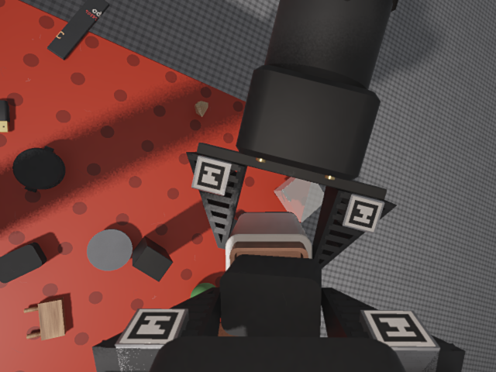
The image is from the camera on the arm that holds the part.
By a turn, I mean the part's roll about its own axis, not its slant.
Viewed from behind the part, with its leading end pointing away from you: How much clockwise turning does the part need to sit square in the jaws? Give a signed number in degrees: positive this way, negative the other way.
0
